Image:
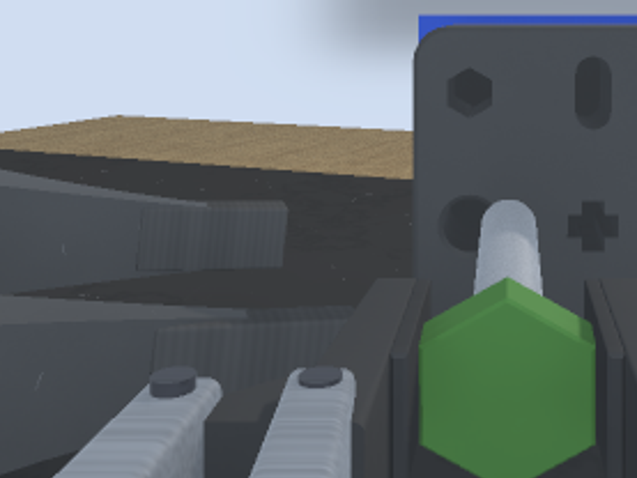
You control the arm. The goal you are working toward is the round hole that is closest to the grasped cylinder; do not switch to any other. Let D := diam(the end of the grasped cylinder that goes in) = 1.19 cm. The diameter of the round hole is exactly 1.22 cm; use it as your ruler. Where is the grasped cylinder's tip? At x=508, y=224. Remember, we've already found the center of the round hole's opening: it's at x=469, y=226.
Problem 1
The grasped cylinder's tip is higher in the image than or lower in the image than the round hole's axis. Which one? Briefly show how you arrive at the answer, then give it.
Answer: Leading end at x=508, y=224, round hole at x=469, y=226
Gap along the axis ≈ 6.7 mm
Pushed straight in, it lands at x=508, y=217
Its miss has a component of 9.1 px up in the image
Scale that way ≈ 4.39 px/mm
Offset = 9.1 / 4.39 = 2.1 mm
Answer: higher
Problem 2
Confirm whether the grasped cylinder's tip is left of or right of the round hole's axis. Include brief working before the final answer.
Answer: Leading end at x=508, y=224, round hole at x=469, y=226
Gap along the axis ≈ 6.7 mm
Pushed straight in, it lands at x=508, y=217
Its miss has a component of 39.2 px right
Scale that way ≈ 4.41 px/mm
Offset = 39.2 / 4.41 = 8.9 mm
Answer: right
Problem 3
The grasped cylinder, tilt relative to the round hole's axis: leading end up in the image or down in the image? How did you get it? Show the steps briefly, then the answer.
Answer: Leading end at x=508, y=224
50 mm back along its center line: x=508, y=318
If it were straight, that would be at x=509, y=298
The difference has a component of 19.8 px down in the image
At about 6.11 px/mm, that's 19.8 / 6.11 = 3.2 mm
Its back end leans asin(3.2 / 50) = 4° that way, so its leading end points up in the image
Answer: up
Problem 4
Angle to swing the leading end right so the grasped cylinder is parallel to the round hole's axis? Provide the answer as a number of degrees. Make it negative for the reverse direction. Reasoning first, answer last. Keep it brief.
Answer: Leading end at x=508, y=224
50 mm back along its center line: x=508, y=318
If it were straight, that would be at x=509, y=298
The difference has a component of 1.0 px left
At about 6.15 px/mm, that's 1.0 / 6.15 = 0.2 mm
Its back end leans asin(0.2 / 50) = 0° that way
Answer: 0
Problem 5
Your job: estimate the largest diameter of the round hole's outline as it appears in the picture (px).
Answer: 54
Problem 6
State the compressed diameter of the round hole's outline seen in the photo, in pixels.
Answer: 53
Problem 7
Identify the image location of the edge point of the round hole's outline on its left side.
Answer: x=442, y=226
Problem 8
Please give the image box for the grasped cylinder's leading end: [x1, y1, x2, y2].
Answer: [487, 203, 530, 245]
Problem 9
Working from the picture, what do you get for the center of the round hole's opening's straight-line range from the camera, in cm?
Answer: 20.6 cm
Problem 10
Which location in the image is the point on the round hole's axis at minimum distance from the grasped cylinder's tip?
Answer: x=468, y=233
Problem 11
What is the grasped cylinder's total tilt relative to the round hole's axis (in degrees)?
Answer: 4
